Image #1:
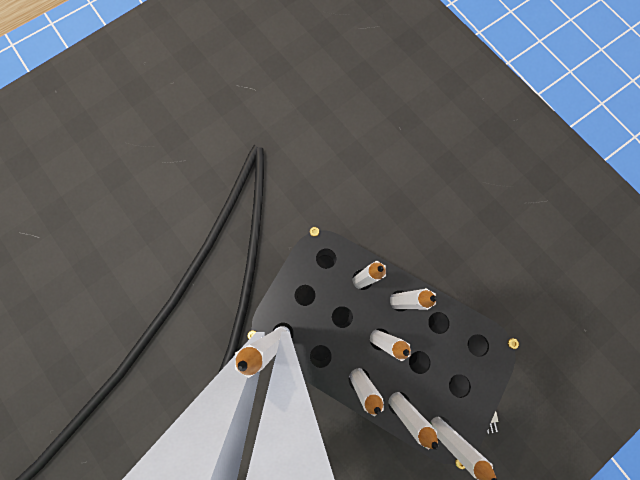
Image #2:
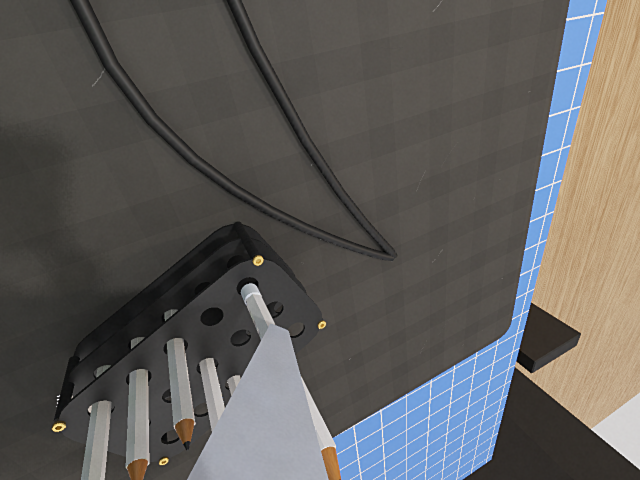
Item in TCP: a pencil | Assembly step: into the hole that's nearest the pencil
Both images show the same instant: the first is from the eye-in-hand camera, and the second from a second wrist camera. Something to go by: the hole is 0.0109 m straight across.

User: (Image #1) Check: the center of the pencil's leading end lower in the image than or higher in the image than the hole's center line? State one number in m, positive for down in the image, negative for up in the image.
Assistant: 0.0003
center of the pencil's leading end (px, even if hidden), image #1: [282, 334]
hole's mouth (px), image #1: [282, 333]
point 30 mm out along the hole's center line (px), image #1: [275, 339]
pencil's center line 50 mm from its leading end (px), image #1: [268, 345]
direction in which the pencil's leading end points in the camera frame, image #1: [-0.01, 0.20, 0.98]
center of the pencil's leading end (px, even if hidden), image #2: [248, 289]
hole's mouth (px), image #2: [247, 286]
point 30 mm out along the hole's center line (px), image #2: [265, 325]
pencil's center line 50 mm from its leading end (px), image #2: [283, 365]
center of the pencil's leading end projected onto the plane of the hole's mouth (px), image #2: [247, 286]
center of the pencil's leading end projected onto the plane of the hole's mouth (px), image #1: [282, 334]
